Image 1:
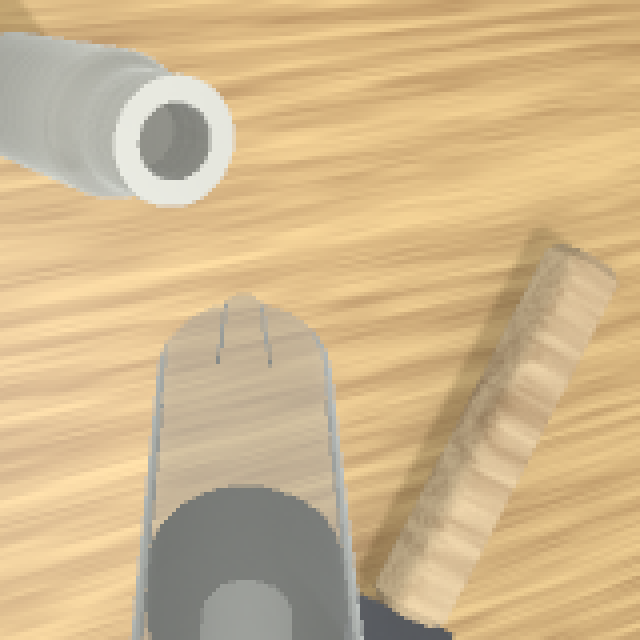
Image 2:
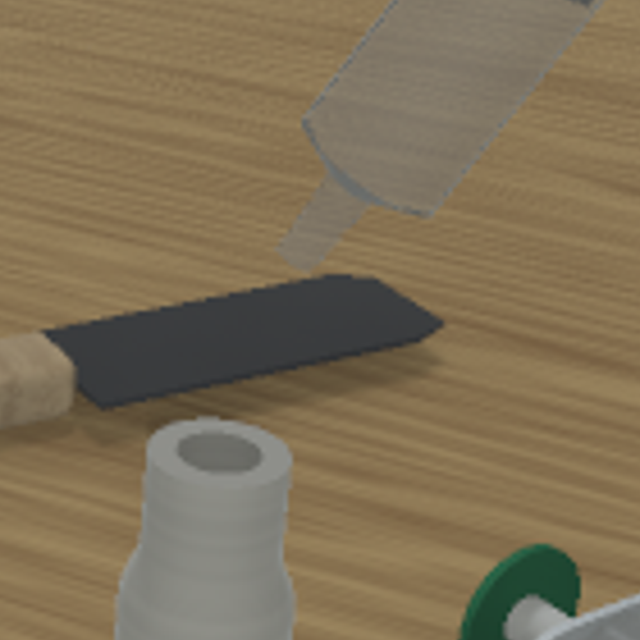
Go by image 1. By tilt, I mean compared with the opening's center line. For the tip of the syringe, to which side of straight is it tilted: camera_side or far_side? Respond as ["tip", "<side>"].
["tip", "far_side"]
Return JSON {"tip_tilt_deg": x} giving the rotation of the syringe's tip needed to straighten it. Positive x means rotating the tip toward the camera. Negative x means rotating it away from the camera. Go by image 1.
{"tip_tilt_deg": 19}
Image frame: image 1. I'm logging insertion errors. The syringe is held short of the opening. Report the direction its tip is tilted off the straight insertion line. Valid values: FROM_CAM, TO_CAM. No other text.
FROM_CAM
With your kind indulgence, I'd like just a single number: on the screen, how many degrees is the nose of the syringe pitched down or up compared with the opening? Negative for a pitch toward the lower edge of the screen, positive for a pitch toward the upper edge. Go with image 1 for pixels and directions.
+24°
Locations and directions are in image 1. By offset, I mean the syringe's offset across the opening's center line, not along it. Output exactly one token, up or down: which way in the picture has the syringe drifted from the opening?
down
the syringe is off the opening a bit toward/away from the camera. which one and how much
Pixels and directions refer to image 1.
away, 7.3 mm
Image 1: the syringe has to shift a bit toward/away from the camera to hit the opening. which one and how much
toward, 7.3 mm
